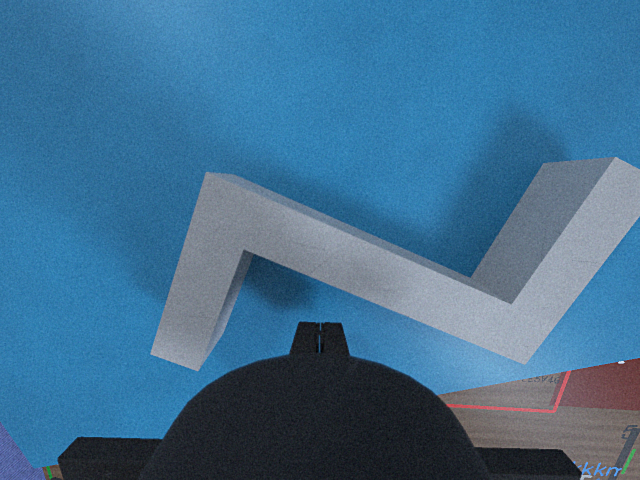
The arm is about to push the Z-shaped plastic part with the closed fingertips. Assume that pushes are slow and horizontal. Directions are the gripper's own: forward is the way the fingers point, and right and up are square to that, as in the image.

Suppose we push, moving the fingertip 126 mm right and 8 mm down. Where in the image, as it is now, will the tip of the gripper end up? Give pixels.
(575, 355)

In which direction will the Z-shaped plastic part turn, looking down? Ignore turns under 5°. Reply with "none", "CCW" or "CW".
none
